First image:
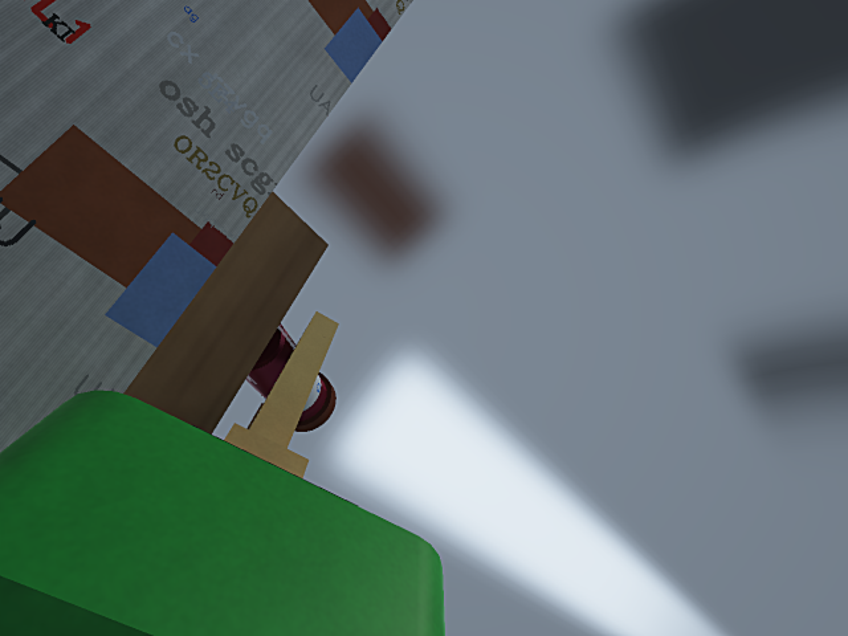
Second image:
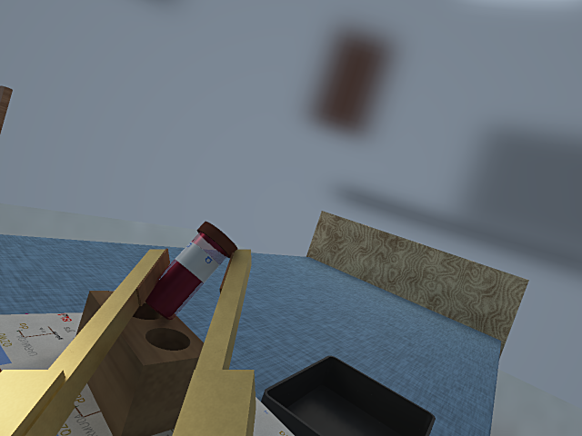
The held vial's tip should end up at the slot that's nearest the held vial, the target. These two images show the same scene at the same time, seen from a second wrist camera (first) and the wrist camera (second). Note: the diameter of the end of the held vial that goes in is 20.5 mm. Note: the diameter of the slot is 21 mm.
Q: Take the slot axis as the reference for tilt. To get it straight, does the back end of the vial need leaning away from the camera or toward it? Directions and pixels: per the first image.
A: Toward the camera
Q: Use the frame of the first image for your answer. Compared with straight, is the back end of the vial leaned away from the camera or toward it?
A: Away from the camera
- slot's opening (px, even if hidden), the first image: (258, 312)
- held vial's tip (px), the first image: (253, 341)
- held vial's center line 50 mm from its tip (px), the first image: (306, 402)
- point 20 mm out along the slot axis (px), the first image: (302, 346)
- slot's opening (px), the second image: (143, 310)
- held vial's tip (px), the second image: (155, 308)
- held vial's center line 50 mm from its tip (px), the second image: (220, 237)
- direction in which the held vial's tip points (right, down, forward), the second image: [-0.60, 0.73, -0.33]
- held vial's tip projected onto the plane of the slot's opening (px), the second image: (153, 317)
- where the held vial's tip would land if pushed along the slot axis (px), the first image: (242, 332)
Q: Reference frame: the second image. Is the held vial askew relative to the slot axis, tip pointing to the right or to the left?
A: left
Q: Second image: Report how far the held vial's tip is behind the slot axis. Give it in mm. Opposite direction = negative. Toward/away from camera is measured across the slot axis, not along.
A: -6.0
